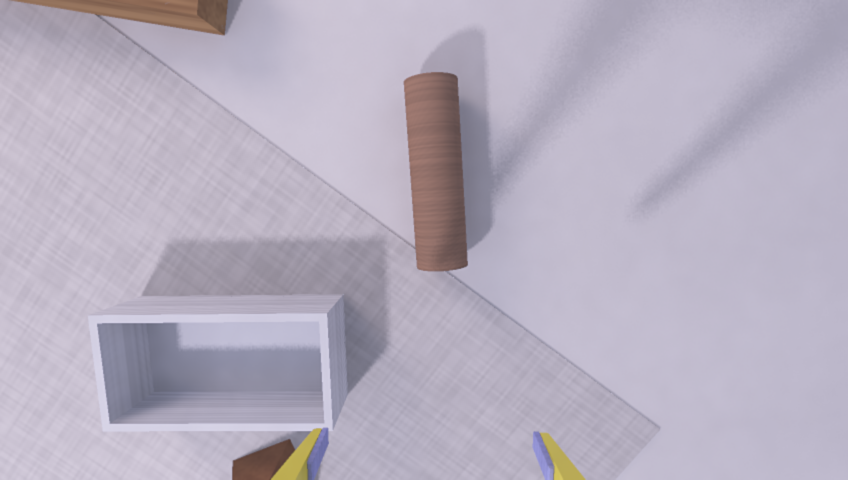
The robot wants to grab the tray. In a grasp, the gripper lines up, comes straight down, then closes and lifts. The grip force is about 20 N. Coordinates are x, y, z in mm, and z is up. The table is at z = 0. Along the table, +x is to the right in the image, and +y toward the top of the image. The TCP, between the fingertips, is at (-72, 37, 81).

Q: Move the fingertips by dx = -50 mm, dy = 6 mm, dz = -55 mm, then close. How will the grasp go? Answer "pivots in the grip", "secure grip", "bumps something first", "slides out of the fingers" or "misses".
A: secure grip
